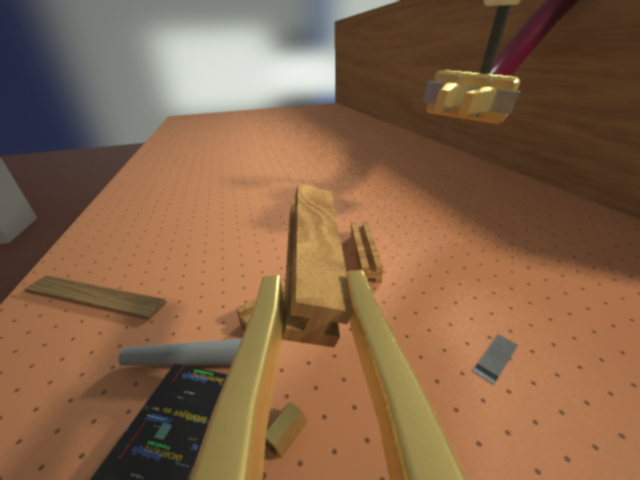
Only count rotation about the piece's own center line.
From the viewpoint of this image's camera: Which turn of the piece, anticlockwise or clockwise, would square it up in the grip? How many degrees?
Anticlockwise, 19.3 degrees

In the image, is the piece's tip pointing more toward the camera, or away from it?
Away
